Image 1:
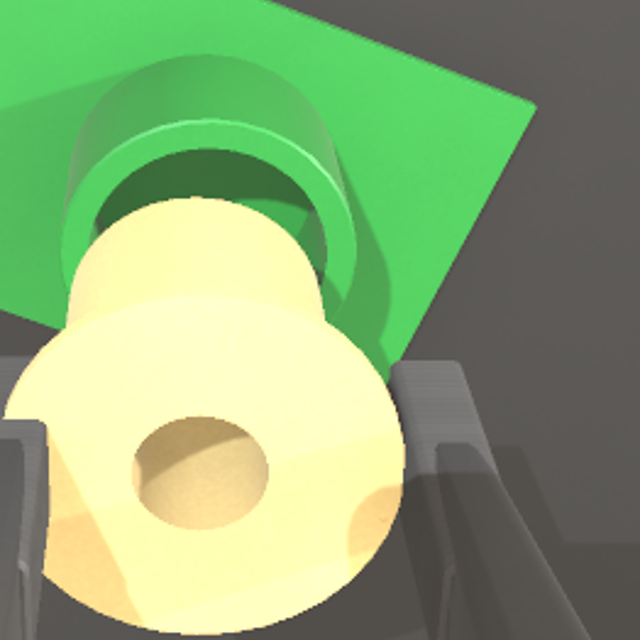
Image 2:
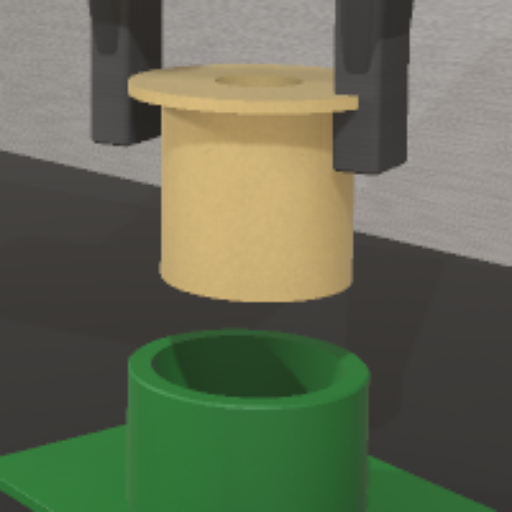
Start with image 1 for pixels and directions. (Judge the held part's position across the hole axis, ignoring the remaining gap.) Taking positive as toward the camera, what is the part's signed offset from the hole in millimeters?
+1 mm
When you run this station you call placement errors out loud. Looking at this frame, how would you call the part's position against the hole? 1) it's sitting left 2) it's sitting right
1
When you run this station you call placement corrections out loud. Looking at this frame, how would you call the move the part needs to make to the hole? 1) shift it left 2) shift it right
2
